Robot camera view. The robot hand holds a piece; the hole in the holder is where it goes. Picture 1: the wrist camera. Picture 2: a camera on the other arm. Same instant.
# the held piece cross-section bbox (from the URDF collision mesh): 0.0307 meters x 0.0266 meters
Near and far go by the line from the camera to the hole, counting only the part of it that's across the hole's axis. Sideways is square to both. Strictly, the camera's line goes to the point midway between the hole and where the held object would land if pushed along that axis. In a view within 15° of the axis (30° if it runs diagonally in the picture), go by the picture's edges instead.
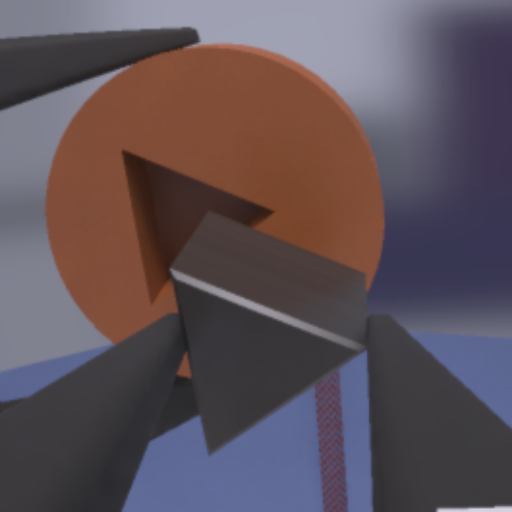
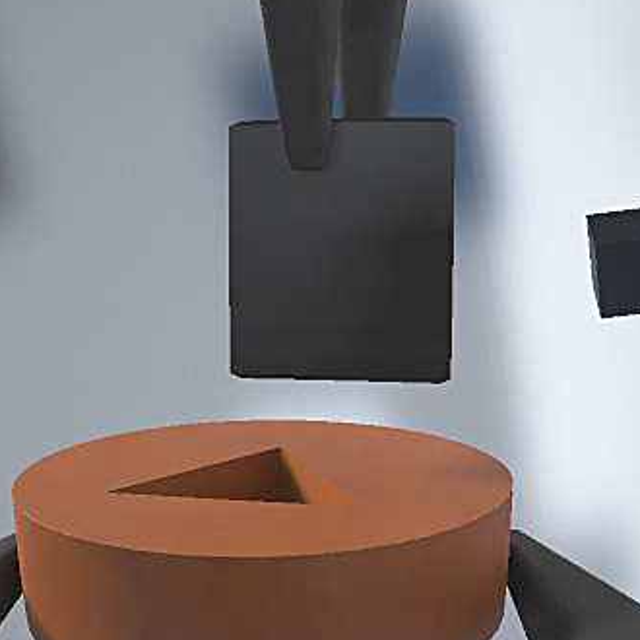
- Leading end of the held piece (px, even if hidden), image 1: (270, 283)
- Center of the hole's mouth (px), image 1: (181, 223)
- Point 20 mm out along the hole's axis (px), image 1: (159, 251)
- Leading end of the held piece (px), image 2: (347, 372)
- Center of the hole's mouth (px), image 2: (248, 479)
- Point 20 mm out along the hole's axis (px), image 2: (245, 328)
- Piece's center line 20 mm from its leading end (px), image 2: (348, 236)
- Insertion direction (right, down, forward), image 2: [0.00, 0.97, 0.23]
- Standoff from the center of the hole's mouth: 12 mm
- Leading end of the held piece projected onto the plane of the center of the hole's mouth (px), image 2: (347, 451)
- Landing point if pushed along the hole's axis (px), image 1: (276, 264)
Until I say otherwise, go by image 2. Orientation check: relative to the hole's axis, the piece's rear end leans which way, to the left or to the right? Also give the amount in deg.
0°
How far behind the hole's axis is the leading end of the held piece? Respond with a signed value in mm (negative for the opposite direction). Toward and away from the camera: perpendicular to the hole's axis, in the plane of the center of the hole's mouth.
15
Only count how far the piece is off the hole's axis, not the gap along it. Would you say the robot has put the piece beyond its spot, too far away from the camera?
Yes
